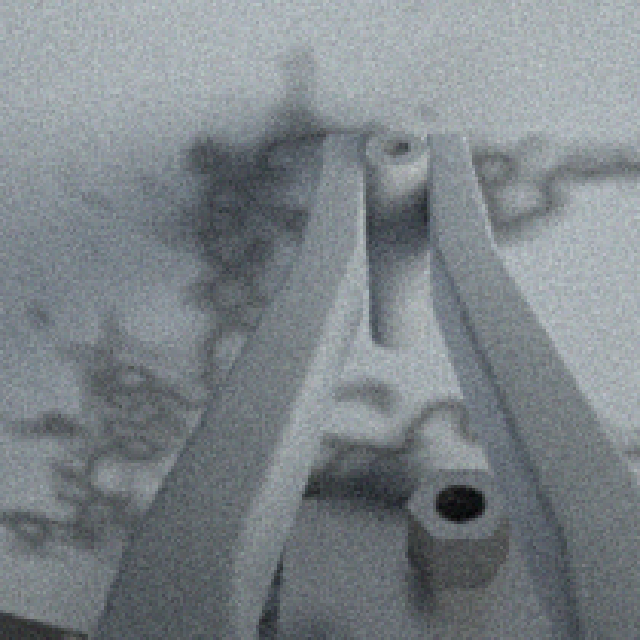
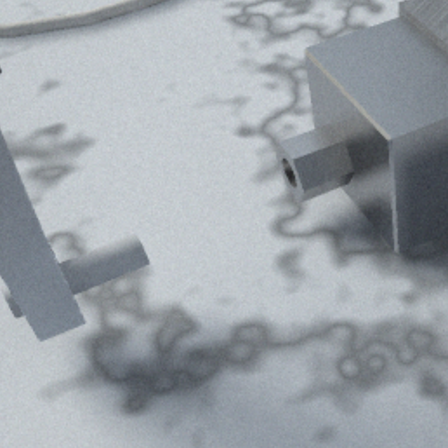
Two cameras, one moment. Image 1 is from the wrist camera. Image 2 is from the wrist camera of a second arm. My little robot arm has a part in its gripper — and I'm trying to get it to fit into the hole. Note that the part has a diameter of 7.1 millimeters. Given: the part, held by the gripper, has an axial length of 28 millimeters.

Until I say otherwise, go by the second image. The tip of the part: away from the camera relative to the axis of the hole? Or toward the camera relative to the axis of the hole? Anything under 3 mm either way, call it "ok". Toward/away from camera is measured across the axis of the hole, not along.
toward
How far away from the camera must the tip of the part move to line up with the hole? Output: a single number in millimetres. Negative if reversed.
7.6
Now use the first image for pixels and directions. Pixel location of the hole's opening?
(459, 503)
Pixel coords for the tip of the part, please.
(399, 331)
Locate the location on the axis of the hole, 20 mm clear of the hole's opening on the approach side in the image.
(463, 413)
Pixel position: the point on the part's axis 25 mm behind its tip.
(395, 167)
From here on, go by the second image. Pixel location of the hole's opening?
(289, 173)
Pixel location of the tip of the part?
(142, 248)
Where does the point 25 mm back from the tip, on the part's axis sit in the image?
(22, 297)
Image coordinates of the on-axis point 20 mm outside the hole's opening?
(209, 203)
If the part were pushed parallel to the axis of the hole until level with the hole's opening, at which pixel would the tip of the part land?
(303, 185)
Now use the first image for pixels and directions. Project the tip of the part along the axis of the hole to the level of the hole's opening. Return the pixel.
(401, 516)
